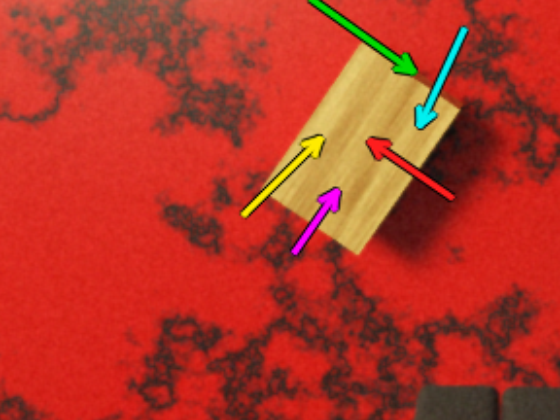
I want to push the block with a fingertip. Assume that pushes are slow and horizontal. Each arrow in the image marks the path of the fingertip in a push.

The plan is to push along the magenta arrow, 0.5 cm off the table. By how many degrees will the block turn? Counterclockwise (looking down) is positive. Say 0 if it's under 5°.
0
